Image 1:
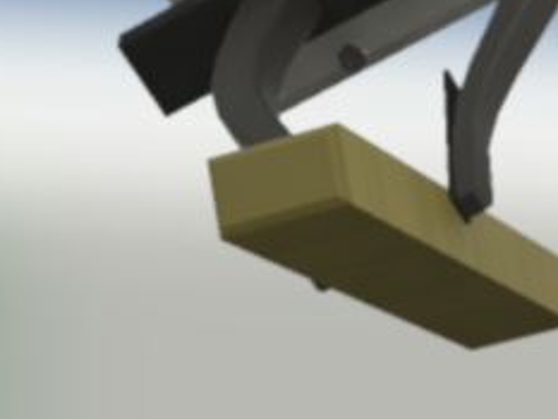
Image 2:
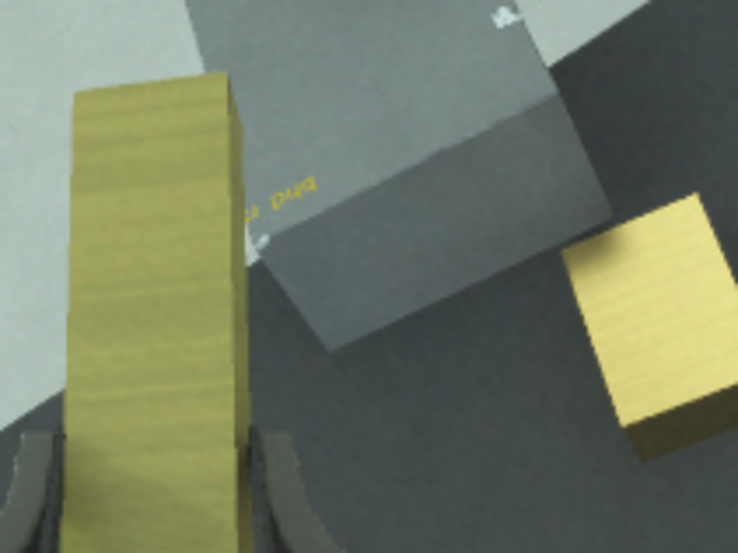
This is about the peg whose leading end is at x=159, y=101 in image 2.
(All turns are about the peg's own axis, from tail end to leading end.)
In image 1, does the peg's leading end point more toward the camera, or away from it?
toward
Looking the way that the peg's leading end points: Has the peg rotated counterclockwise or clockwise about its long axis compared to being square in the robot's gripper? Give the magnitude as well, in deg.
counterclockwise, 12 degrees
